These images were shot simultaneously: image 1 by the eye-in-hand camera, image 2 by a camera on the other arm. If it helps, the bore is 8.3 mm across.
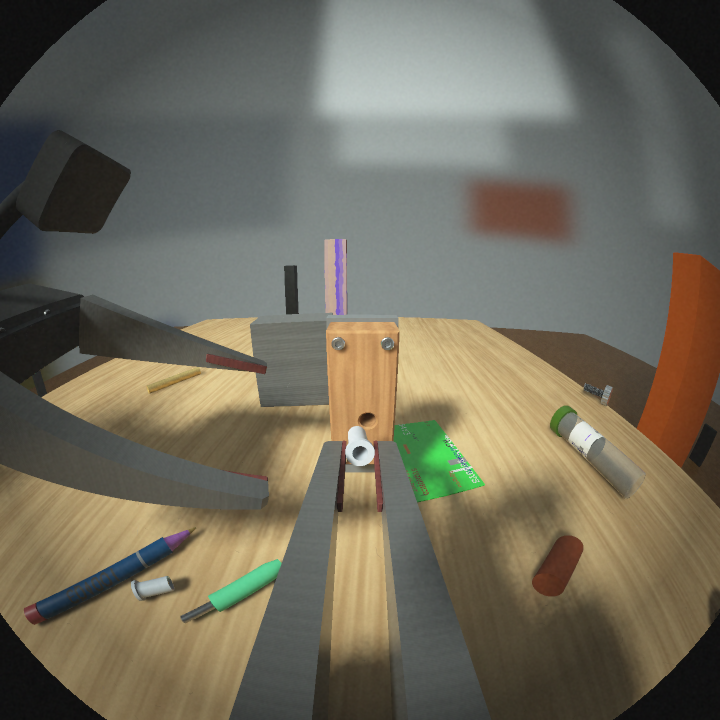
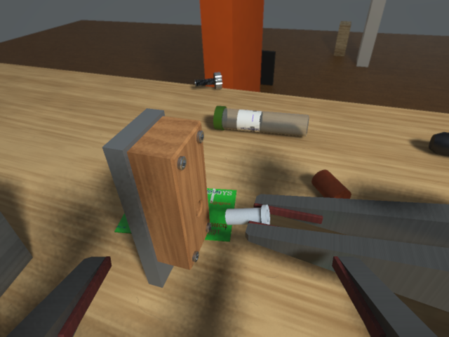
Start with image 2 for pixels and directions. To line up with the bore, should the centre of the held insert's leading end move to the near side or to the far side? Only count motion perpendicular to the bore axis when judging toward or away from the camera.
far side
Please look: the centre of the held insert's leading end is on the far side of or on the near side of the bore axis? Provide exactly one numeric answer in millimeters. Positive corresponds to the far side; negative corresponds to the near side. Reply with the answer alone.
-6.5
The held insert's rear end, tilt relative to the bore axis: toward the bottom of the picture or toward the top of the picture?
up
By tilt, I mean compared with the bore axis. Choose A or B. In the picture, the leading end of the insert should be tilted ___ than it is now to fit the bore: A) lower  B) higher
B
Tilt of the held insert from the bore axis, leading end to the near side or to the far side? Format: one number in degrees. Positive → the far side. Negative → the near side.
+7.8
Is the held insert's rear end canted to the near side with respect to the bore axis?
yes
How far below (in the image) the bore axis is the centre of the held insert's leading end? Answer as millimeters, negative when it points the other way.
+1.2
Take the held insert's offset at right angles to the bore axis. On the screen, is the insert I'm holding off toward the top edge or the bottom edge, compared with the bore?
bottom
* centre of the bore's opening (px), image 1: (367, 421)
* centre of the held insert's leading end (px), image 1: (356, 434)
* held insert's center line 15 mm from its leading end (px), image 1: (359, 448)
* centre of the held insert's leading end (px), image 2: (228, 216)
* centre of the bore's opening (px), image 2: (199, 208)
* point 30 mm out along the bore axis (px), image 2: (254, 219)
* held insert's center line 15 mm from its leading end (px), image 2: (257, 216)
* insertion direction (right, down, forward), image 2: [-0.95, -0.16, 0.26]
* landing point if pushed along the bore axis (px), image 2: (195, 210)
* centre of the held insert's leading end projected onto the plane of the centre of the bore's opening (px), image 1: (357, 414)
